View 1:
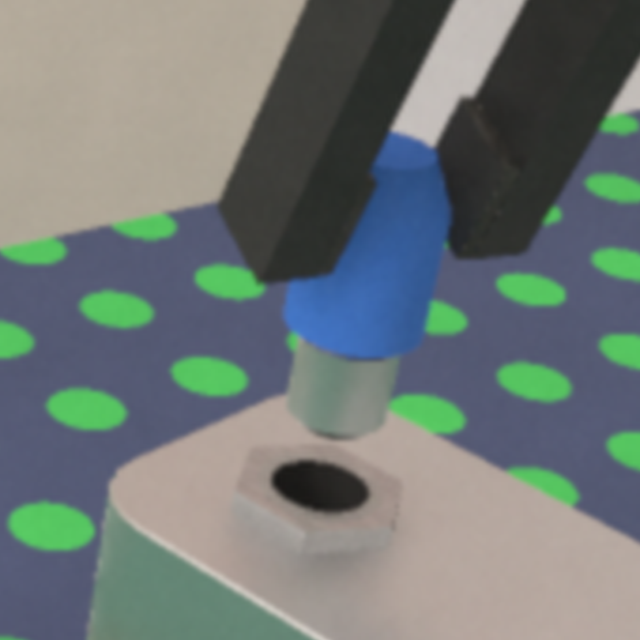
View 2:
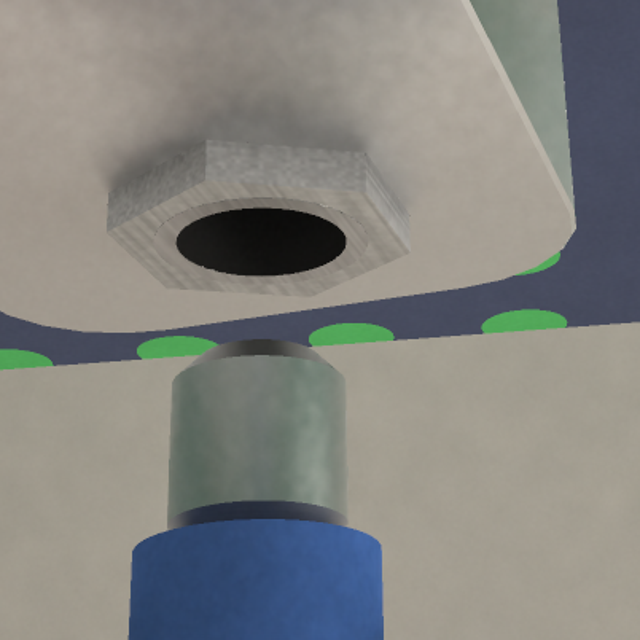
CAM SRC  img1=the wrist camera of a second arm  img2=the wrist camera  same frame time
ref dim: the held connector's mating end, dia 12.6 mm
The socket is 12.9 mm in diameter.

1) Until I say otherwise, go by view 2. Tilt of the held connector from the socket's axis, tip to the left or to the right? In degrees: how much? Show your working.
Tip at (259, 360)
10 mm back along its center line: (258, 495)
If it were straight, that would be at (258, 495)
The difference has a component of 0.1 px to the left
At about 14.26 px/mm, that's 0.1 / 14.26 = 0.0 mm
Its rear end leans asin(0.0 / 10) = 0° that way
=> 0 degrees

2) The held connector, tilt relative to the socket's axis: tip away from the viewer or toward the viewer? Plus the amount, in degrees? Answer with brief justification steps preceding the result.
If it were straight, the held connector would be seen about 70° from end-on
It's seen about 70° from end-on
Its rear end leans 70 - 70 = 0°
=> 0 degrees
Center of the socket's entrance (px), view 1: (319, 486)
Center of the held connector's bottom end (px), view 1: (333, 422)
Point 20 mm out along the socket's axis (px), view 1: (348, 347)
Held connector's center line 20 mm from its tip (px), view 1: (362, 279)
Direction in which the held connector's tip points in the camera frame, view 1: [-0.11, 0.83, 0.55]
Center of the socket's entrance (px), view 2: (261, 242)
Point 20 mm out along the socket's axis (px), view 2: (259, 504)
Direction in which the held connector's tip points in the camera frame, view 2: [-0.05, -0.87, 0.50]
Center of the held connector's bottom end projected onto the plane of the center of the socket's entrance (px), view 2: (260, 243)
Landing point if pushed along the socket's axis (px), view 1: (320, 486)
